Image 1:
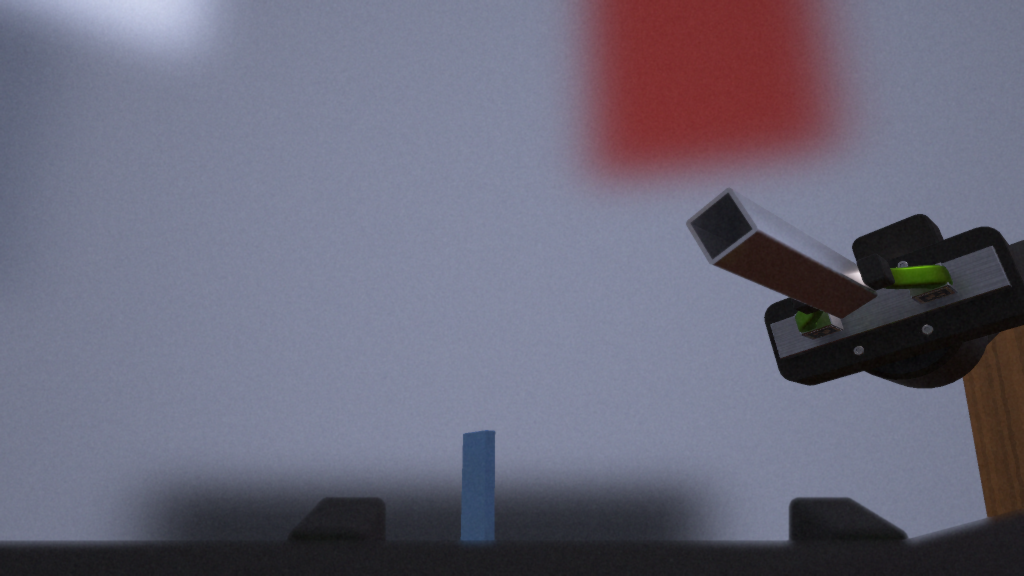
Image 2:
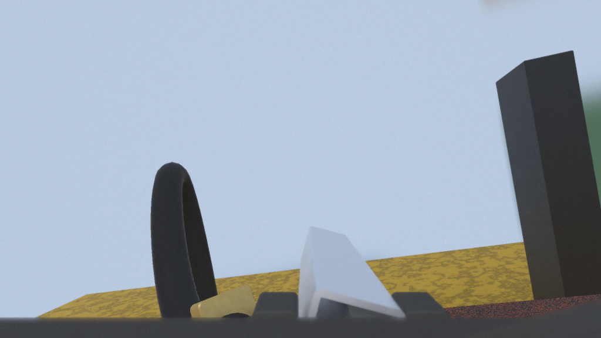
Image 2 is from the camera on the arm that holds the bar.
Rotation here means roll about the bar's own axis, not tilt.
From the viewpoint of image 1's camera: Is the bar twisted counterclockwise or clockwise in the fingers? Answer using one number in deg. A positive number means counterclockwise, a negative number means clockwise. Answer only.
15

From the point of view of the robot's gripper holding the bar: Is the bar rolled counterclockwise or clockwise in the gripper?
clockwise

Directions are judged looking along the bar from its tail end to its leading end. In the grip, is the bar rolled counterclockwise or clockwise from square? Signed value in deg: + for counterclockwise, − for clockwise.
-15
